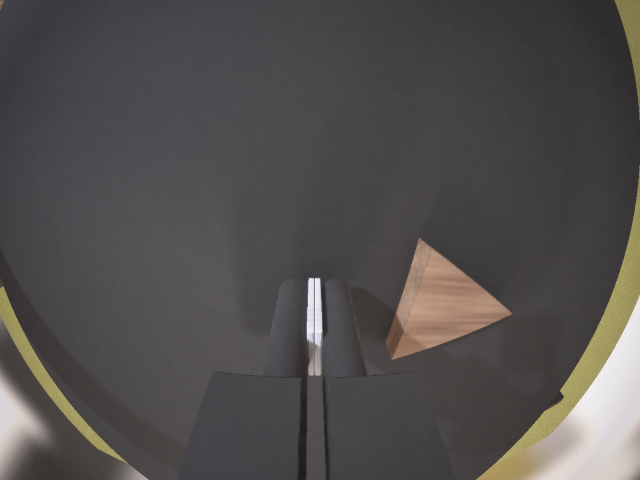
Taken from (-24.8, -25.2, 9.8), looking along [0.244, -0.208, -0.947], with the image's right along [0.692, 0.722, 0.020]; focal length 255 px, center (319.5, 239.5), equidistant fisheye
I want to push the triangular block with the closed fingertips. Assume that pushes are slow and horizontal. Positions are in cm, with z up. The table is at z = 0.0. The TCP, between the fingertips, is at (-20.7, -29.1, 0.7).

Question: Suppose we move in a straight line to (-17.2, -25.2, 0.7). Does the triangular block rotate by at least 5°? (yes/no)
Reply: yes

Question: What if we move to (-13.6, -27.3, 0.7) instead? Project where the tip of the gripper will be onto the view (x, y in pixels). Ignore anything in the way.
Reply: (433, 354)

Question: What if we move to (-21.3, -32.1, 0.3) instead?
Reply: (259, 323)
